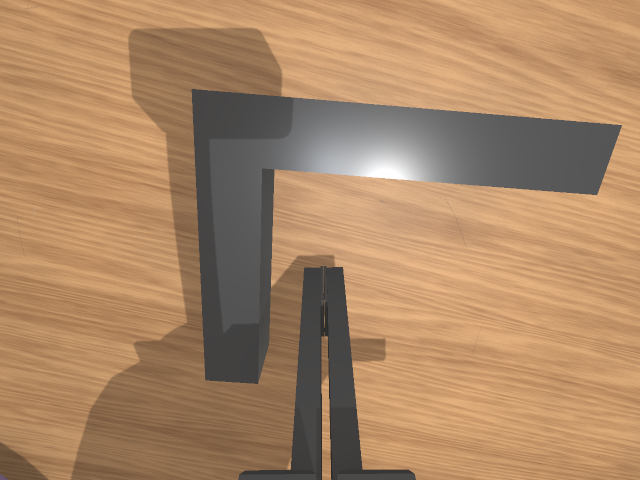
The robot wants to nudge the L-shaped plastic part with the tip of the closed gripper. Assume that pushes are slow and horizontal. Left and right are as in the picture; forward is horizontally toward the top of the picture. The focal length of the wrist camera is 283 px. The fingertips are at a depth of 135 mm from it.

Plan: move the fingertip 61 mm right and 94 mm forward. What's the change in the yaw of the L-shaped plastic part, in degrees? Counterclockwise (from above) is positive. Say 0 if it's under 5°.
22

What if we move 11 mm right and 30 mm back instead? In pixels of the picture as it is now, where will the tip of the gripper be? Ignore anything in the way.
(345, 338)

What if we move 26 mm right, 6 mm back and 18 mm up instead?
(386, 316)

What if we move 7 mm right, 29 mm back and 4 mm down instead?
(337, 331)
